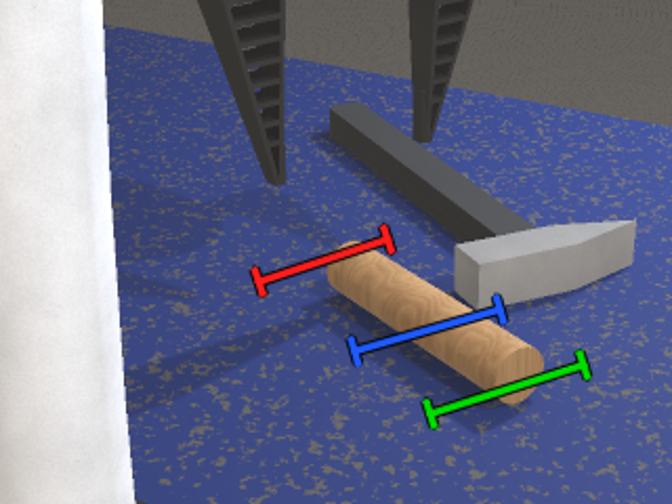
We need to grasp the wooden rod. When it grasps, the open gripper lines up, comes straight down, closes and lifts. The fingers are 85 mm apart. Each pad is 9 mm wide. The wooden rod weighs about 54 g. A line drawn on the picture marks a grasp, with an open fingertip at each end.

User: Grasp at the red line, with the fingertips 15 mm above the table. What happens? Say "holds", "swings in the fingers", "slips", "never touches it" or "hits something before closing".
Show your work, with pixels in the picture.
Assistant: Open fingertips: [258, 281] and [387, 239]
Way in: clear.
Between the pads: nothing. They close 8 mm to the side of it.
Answer: never touches it
